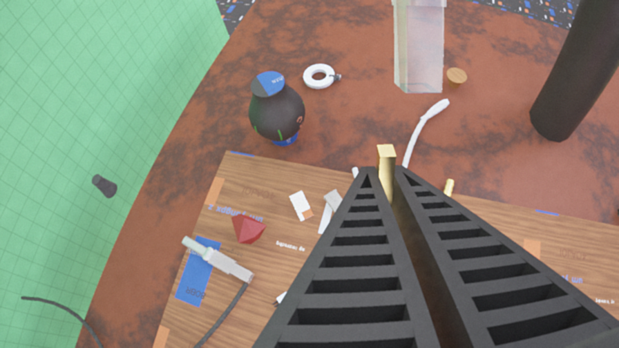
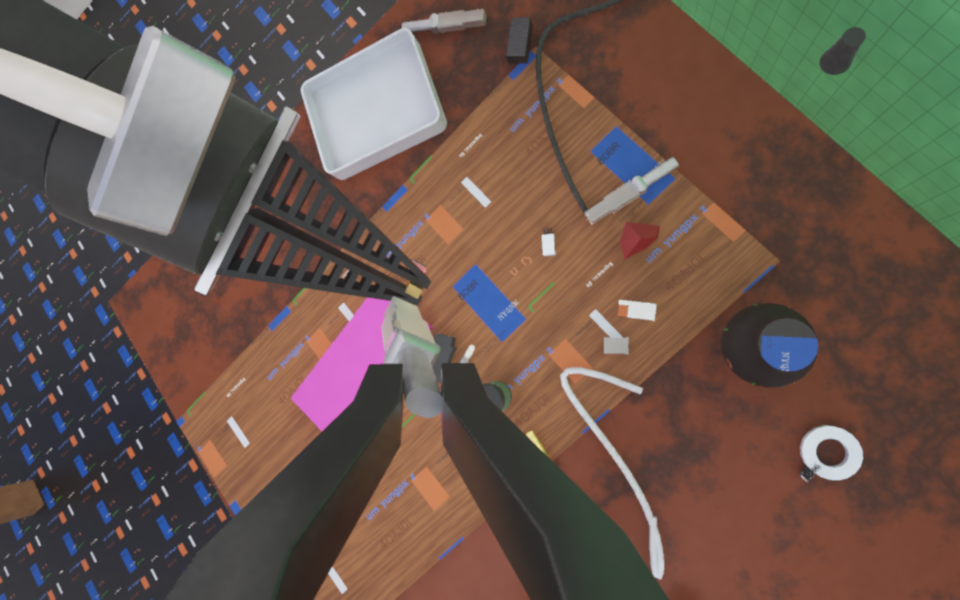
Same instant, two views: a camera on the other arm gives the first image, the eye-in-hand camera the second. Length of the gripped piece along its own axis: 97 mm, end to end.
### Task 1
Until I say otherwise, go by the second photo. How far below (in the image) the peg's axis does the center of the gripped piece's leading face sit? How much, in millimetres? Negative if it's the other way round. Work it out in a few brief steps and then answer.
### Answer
Leading end at [400, 311], peg at [413, 291]
Gap along the axis ≈ 21.8 mm
Pushed straight on, it lands at [402, 302]
Its miss has a component of 10.9 px down in the image
Scale that way ≈ 1.95 px/mm
Offset = 10.9 / 1.95 = 5.6 mm
Answer: +5.6
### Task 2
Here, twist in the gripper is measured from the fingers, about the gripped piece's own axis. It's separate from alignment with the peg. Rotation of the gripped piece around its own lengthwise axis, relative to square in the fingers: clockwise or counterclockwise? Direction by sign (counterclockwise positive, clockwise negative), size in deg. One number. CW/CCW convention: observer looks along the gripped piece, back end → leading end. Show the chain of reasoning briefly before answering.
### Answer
Across its leading end, its midline runs from [388, 306] to [413, 316]
Square in the fingers, that would run from [386, 311] to [414, 311]
So it's rolled about 26° clockwise
Answer: -26
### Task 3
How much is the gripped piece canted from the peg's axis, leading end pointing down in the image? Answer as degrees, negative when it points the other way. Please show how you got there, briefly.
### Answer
Leading end at [400, 311]
50 mm back along its center line: [410, 347]
If it were straight, that would be at [394, 340]
The difference has a component of 7.2 px down in the image
At about 2.65 px/mm, that's 7.2 / 2.65 = 2.7 mm
Its back end leans asin(2.7 / 50) = 3° that way, so its leading end points up in the image
Answer: -3
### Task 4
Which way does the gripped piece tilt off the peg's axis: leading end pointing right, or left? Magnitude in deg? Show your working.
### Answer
Leading end at [400, 311]
50 mm back along its center line: [410, 347]
If it were straight, that would be at [394, 340]
The difference has a component of 15.2 px right
At about 2.77 px/mm, that's 15.2 / 2.77 = 5.5 mm
Its back end leans asin(5.5 / 50) = 6° that way, so its leading end points left
Answer: left, 6 degrees
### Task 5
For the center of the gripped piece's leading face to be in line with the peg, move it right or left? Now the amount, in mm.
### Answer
right, 5.7 mm
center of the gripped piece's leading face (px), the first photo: [417, 87]
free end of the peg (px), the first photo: [386, 150]
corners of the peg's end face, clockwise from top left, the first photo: [377, 145], [392, 144], [396, 156], [380, 156]
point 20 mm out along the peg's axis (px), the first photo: [389, 91]
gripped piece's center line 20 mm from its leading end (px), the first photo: [417, 17]
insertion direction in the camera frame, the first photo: [0.07, 0.82, 0.57]
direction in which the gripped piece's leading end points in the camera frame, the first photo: [0.07, 0.88, 0.47]
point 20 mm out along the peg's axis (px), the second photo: [412, 298]
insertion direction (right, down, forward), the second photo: [-0.11, -0.19, 0.97]
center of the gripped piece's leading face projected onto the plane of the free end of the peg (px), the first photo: [411, 153]
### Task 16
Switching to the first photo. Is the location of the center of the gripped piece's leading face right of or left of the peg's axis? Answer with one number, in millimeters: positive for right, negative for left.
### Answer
+7.9
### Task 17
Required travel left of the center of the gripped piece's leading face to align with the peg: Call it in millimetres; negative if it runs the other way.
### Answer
+7.9
